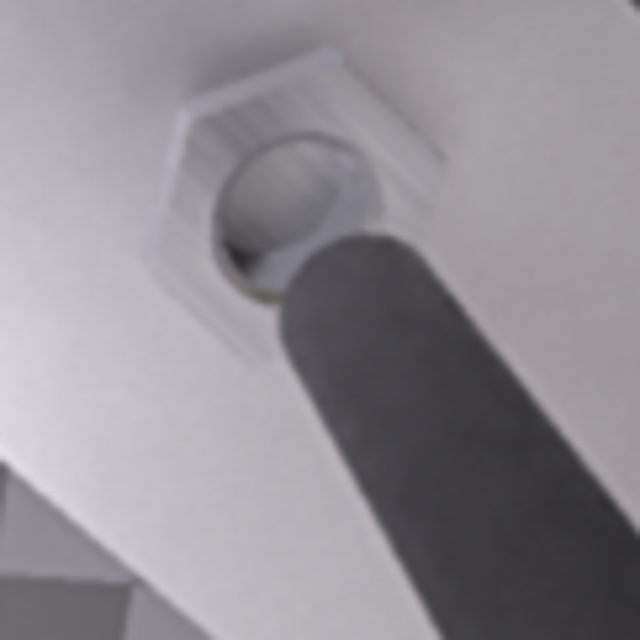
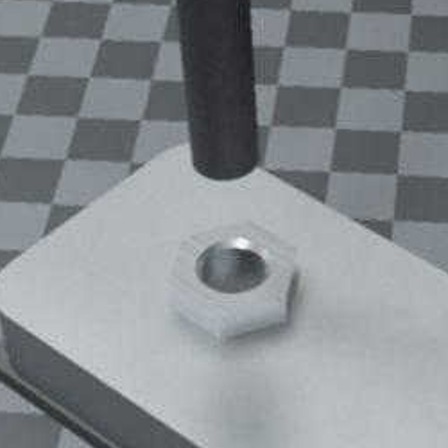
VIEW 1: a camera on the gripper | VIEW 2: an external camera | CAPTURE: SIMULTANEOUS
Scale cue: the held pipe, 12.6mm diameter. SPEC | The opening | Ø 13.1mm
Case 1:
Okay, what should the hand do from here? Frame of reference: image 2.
It's lined up and straight, so push it straight in.
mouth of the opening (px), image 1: [297, 221]
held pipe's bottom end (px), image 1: [357, 312]
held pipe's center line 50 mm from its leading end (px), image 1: [515, 553]
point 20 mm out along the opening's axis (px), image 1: [339, 286]
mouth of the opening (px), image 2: [234, 266]
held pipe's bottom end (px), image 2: [225, 158]
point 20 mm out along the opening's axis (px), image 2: [228, 189]
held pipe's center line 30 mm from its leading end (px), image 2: [214, 22]
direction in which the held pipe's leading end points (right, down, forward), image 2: [0.02, 0.66, 0.75]
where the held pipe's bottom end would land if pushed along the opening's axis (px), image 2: [234, 266]
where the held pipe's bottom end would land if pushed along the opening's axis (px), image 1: [297, 221]
